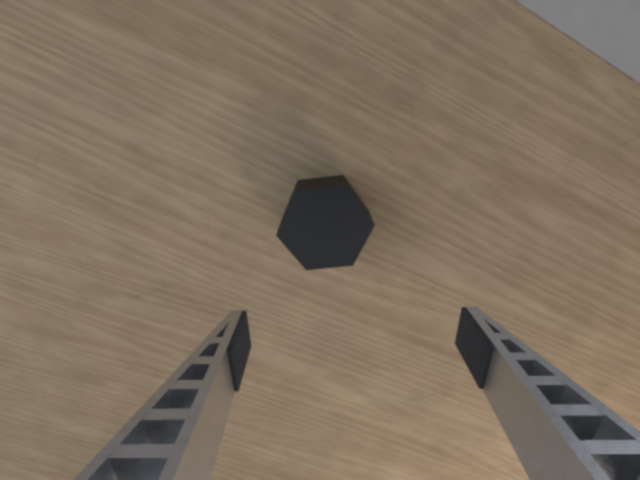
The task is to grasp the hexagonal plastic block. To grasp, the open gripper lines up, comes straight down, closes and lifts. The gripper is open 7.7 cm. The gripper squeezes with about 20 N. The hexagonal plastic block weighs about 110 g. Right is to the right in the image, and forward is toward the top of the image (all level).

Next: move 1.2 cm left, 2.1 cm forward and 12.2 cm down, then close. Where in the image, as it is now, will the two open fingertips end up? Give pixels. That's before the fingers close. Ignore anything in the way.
(266, 187) and (376, 185)

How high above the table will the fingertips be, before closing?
3.7 cm

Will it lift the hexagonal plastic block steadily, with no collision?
No.
